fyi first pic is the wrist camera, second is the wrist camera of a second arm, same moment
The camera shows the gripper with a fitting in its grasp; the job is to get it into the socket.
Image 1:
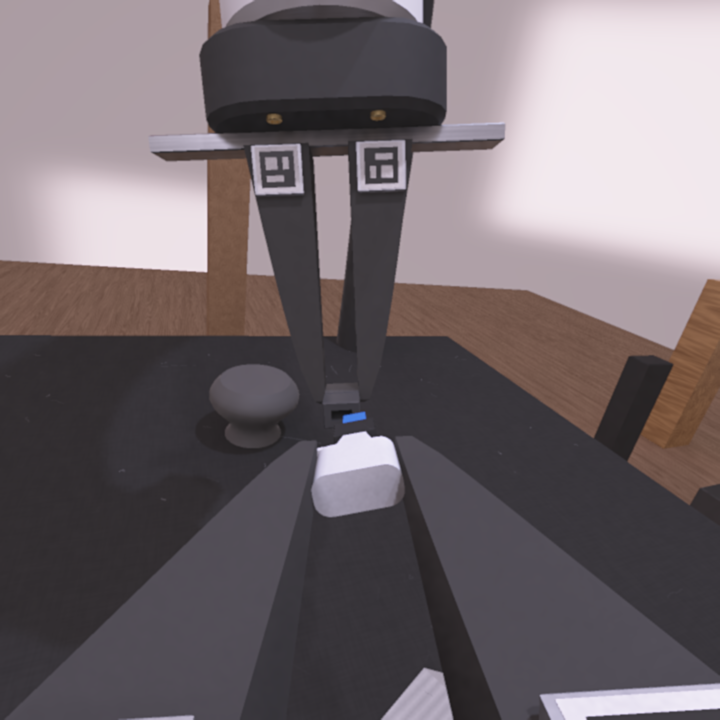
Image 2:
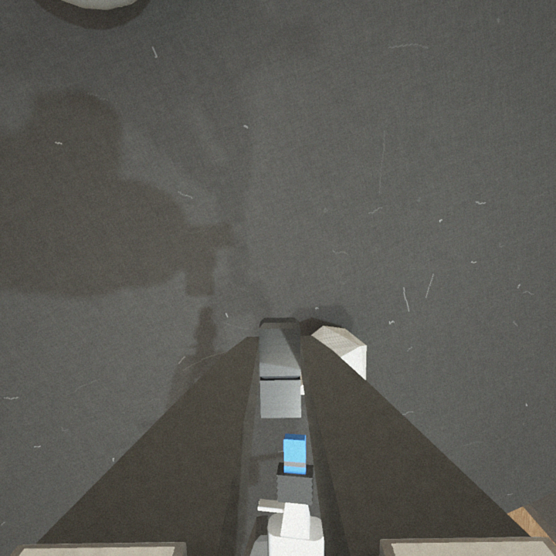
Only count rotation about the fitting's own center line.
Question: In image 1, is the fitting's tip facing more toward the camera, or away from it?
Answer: Away
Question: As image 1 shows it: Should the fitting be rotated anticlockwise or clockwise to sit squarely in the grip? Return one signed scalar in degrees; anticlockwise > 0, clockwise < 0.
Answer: -8
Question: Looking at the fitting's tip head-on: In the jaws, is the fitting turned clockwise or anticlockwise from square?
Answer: Clockwise
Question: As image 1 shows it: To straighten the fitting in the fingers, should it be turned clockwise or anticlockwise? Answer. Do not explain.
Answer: Clockwise
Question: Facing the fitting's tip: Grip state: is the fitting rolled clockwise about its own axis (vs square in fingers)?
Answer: Yes
